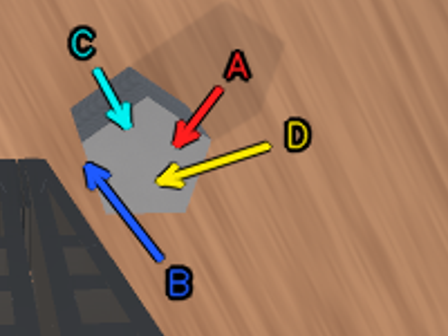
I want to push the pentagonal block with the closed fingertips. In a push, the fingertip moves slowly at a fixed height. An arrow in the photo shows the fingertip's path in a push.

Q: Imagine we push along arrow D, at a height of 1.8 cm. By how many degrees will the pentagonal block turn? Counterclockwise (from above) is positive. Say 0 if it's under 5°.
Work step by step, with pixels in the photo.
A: The push goes from (267, 146) to (160, 181).
In the photo, it goes mostly left.
The center of mass is at (137, 142).
The push's line passes below the center of mass.
Pushing left, below the center of mass, turns it clockwise.
Answer: -25
